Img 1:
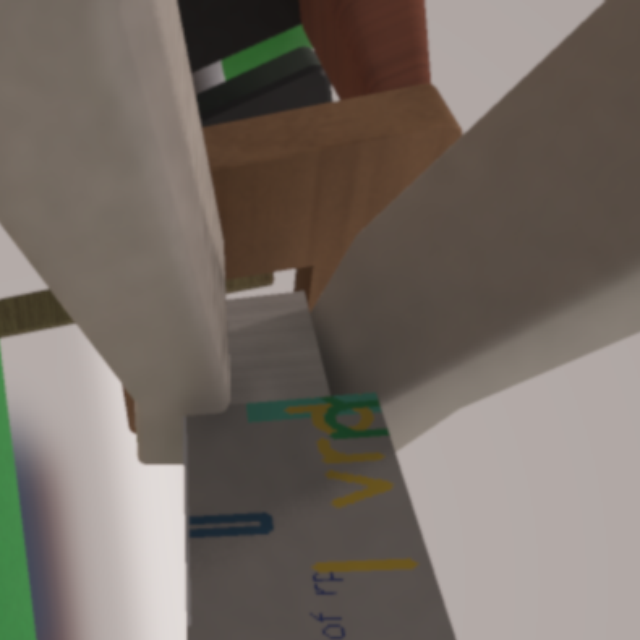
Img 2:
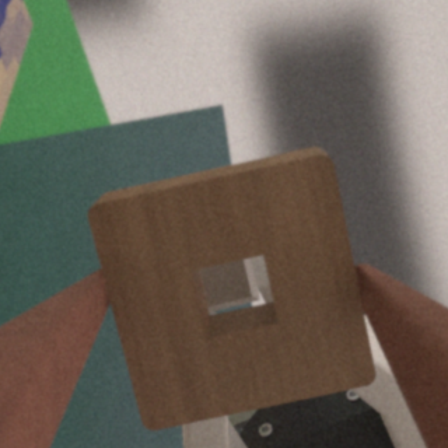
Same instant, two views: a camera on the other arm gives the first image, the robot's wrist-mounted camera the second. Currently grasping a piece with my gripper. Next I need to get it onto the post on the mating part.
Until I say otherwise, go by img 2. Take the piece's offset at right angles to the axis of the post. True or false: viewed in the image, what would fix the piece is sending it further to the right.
False
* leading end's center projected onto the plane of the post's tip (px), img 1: (266, 342)
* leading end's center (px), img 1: (262, 313)

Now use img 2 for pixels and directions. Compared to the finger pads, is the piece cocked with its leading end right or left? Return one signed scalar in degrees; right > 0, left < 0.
0.0
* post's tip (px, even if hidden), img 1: (252, 333)

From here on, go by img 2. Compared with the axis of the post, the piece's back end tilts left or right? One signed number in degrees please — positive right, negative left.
-1.9

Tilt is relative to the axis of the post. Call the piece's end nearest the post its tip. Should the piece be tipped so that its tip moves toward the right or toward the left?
Its tip should move toward the left.
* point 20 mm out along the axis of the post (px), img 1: (243, 271)
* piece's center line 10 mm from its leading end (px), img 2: (235, 294)

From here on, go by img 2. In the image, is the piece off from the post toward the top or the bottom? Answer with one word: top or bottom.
top

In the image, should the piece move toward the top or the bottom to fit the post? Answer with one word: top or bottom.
bottom
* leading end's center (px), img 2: (234, 277)
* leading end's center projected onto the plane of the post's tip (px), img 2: (233, 270)

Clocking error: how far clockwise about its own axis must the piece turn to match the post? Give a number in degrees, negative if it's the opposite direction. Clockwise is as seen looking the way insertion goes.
-0.5
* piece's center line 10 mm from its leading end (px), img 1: (253, 276)
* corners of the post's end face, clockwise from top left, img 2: (198, 263), (242, 253), (252, 296), (208, 307)
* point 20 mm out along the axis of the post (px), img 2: (228, 299)

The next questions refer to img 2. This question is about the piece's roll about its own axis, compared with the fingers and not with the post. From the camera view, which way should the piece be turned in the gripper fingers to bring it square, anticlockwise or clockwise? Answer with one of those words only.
clockwise
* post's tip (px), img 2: (225, 280)

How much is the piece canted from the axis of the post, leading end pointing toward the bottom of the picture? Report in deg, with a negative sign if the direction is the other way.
-9.3

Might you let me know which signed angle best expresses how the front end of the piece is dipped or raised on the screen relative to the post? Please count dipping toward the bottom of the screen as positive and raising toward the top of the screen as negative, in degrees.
-9.3°
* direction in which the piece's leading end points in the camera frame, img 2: [-0.01, -0.15, 0.99]
